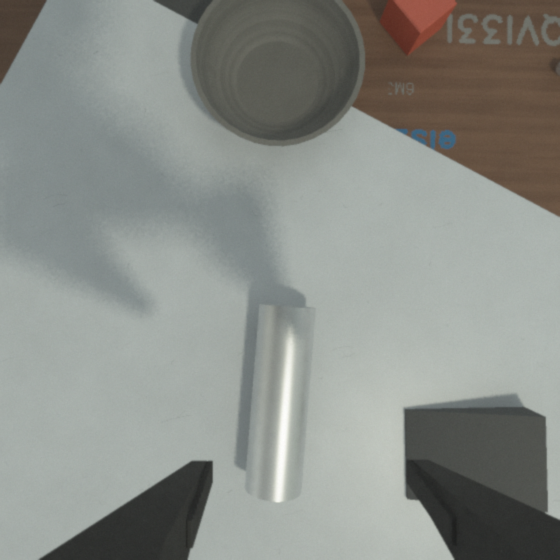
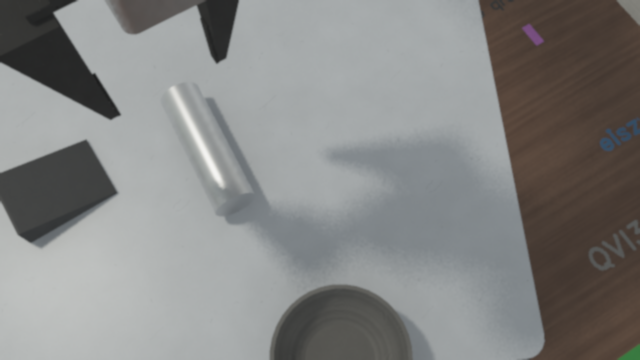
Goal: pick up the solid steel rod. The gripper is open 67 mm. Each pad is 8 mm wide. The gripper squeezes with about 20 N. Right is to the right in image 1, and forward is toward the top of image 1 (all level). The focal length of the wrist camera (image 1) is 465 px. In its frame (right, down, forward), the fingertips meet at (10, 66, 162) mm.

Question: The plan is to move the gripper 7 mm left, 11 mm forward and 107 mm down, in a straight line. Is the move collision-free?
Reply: Yes

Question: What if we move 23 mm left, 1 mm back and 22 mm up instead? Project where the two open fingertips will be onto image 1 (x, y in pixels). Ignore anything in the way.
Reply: (127, 503) and (350, 501)

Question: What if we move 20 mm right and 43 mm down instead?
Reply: (271, 432) and (423, 431)

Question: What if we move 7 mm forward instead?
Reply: (213, 450) and (405, 449)

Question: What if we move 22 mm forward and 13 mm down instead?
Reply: (217, 399) and (395, 398)

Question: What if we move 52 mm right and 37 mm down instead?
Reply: (346, 436) and (501, 435)

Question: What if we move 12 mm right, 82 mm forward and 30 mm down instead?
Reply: (250, 244) and (411, 244)

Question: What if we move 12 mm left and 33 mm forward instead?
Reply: (178, 376) and (370, 376)
